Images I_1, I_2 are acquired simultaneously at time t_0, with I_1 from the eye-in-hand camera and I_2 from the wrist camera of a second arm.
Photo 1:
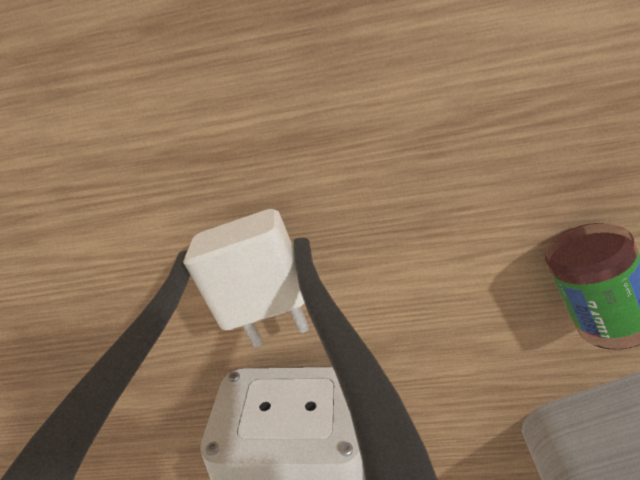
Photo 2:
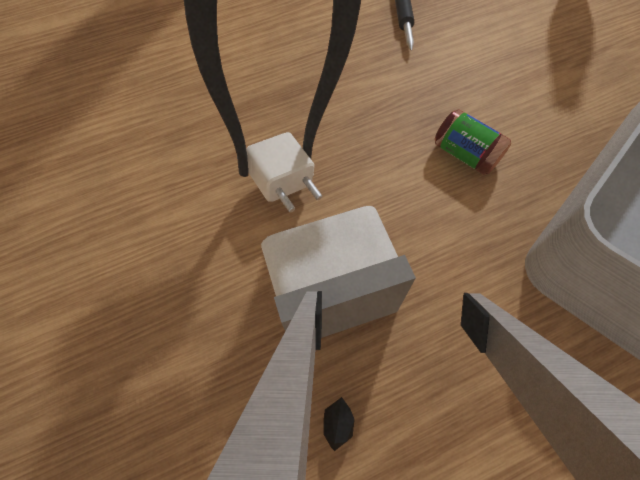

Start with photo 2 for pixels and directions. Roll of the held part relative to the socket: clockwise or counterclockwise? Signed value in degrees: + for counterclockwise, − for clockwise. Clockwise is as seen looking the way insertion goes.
8.8
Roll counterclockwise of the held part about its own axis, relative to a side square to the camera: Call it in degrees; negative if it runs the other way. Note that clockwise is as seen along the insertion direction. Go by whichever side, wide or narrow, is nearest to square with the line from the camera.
23.9
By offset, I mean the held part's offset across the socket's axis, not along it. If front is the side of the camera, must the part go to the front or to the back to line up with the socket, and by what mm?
To the front, 7.8 mm.
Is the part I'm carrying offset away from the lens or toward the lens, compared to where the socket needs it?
It's offset away from the lens.
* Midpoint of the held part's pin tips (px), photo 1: [281, 336]
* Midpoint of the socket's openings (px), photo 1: [287, 406]
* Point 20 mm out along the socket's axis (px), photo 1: [281, 371]
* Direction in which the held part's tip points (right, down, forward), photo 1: [0.31, 0.83, 0.47]
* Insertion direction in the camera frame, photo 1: [0.08, 0.86, 0.50]
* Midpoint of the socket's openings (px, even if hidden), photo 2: [322, 242]
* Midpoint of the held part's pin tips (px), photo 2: [306, 204]
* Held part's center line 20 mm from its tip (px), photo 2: [289, 180]
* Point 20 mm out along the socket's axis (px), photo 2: [310, 212]
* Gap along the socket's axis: 0.0305 m
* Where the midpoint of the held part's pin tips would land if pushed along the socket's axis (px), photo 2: [322, 248]
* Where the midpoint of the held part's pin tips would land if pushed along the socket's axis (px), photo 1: [290, 391]
